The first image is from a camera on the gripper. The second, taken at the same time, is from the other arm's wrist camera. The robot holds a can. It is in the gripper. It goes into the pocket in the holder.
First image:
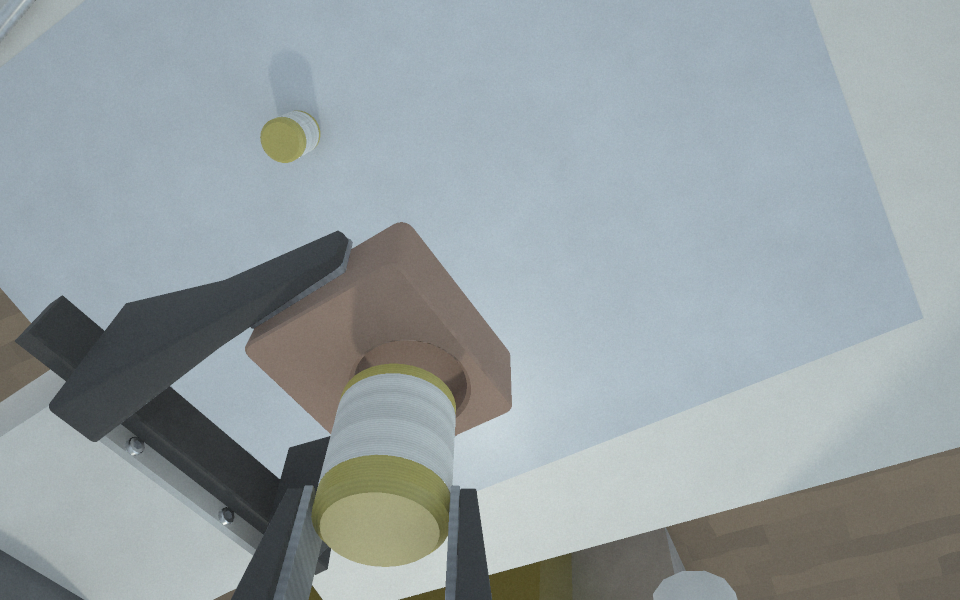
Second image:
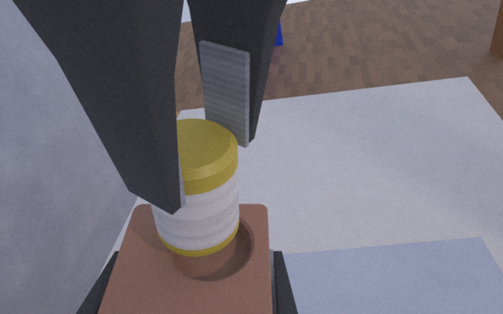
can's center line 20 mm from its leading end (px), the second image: [193, 183]
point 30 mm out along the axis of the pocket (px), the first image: [395, 483]
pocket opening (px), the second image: [211, 242]
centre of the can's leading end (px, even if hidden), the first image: [399, 401]
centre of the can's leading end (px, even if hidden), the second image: [199, 226]
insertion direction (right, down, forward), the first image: [0.02, -0.56, 0.83]
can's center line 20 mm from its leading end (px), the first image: [389, 467]
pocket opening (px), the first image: [410, 387]
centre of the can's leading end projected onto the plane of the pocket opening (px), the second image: [201, 241]
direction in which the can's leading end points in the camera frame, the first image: [0.00, -0.57, 0.82]
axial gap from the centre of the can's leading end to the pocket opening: 8.4 mm
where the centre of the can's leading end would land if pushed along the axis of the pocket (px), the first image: [403, 378]
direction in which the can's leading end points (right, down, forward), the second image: [-0.01, 0.77, 0.64]
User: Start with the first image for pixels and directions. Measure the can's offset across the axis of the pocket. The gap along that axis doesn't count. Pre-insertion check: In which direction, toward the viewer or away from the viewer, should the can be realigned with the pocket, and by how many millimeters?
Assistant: Away from the viewer, 2.9 mm
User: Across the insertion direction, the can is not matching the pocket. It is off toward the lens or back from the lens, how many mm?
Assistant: Toward the lens, 2.9 mm.
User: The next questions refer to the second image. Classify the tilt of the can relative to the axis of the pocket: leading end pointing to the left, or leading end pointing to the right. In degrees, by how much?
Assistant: 1° left
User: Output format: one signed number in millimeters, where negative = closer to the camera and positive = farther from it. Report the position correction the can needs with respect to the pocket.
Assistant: -1.2
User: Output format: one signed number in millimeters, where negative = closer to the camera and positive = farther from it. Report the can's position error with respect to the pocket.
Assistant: 1.2
